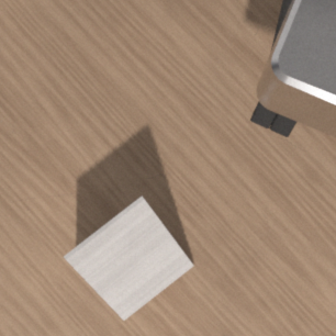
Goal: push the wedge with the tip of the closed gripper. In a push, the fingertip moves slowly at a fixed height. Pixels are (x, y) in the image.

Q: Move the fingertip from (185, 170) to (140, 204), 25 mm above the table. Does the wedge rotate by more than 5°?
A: Yes.
